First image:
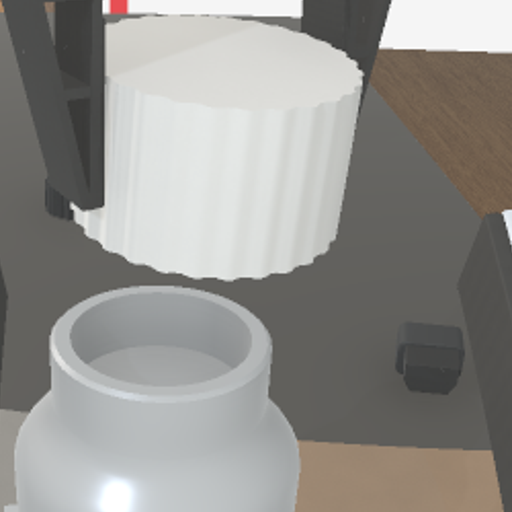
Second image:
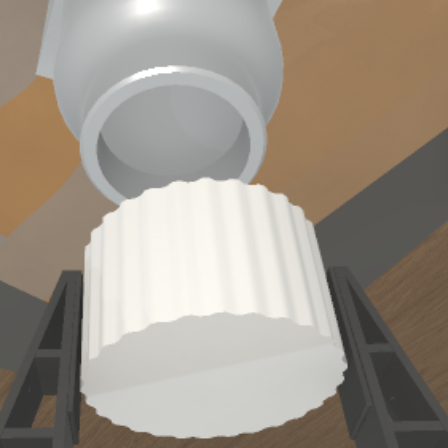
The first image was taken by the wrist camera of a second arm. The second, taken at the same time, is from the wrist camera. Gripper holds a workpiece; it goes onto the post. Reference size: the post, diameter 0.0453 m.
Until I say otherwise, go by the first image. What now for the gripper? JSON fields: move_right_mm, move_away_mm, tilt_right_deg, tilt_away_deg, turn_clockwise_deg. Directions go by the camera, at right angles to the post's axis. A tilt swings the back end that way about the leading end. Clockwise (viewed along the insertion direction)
{"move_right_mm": -7.5, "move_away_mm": 2.9, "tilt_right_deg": -3, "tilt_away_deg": 4, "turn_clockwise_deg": 0}
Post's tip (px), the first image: (161, 335)
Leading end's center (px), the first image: (204, 209)
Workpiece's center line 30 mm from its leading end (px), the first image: (221, 57)
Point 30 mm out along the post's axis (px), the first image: (165, 200)
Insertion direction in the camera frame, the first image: [-0.03, 0.95, 0.32]
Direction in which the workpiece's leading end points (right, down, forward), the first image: [-0.08, 0.92, 0.38]
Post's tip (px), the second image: (173, 152)
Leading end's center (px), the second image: (199, 260)
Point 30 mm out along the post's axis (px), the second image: (180, 240)
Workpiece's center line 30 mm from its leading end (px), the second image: (212, 384)
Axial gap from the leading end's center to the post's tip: 29.7 mm
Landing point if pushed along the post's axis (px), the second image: (191, 173)
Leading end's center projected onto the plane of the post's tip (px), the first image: (197, 344)
